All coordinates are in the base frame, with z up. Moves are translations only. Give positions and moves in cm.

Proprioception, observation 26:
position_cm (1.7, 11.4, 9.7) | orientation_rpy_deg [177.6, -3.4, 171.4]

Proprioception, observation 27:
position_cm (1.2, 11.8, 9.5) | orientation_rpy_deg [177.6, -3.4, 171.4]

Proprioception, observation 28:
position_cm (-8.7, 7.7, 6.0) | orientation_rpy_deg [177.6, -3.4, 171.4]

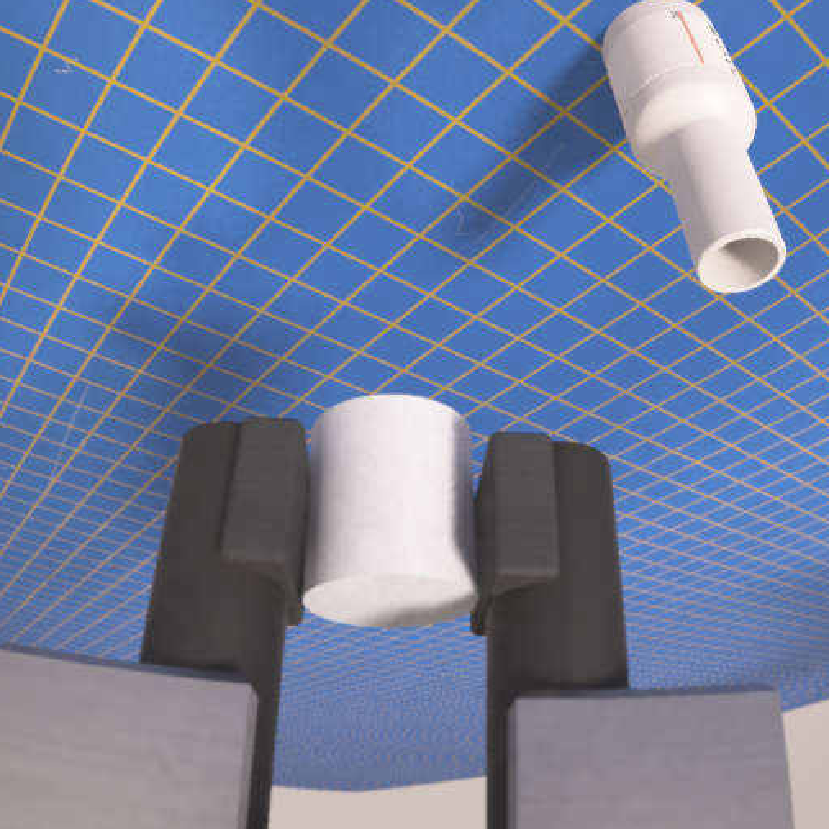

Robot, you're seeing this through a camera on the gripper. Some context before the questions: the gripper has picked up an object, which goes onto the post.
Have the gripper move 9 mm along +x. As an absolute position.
(-7.8, 7.7, 6.0)
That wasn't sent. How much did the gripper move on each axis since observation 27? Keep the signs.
(-9.9, -4.1, -3.5)
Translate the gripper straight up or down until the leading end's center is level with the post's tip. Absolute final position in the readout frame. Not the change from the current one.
(-8.7, 7.7, 4.7)
